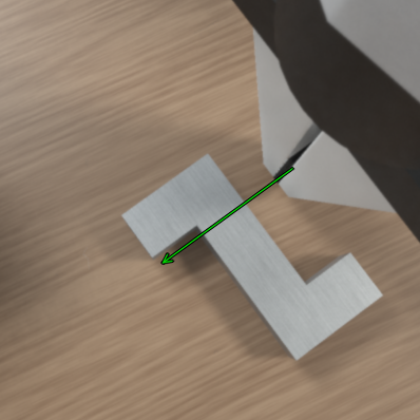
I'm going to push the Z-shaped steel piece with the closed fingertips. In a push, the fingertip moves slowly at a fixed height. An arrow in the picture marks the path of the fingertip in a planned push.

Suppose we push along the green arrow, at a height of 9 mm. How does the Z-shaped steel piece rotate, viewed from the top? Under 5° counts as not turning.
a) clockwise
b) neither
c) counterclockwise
c
